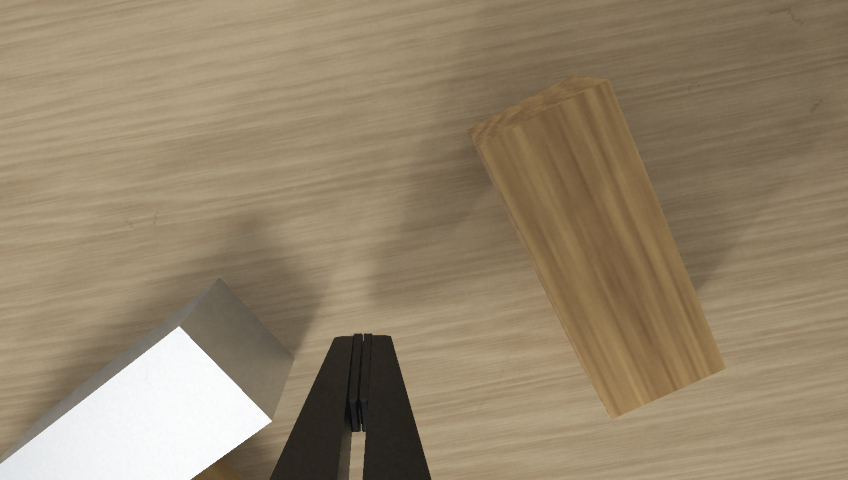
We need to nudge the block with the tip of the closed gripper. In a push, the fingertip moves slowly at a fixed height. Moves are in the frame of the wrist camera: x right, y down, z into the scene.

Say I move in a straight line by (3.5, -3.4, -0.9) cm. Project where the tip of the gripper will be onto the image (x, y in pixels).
(537, 182)

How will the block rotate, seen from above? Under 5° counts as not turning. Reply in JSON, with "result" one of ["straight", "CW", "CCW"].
{"result": "CW"}
